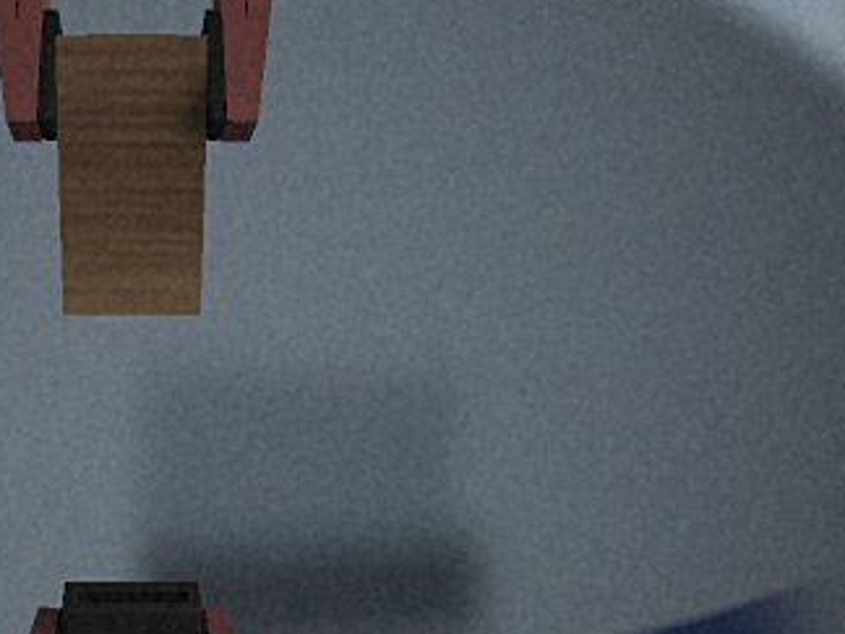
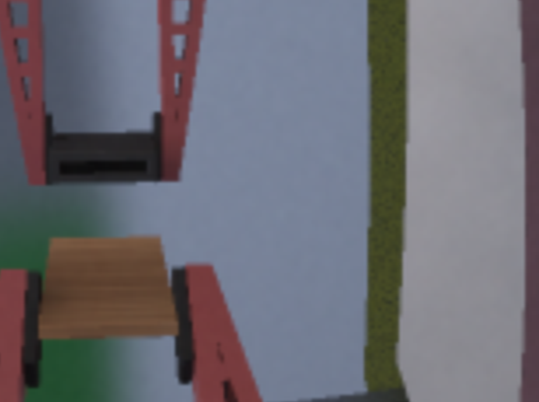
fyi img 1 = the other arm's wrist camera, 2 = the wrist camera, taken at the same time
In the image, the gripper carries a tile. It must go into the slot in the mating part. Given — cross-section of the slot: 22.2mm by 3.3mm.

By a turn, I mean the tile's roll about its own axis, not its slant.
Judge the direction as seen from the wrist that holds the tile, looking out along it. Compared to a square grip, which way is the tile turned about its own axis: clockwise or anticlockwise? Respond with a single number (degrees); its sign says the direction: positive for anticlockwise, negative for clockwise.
0.0

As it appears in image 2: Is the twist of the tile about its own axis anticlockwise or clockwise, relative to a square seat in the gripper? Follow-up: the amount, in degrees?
0.0°
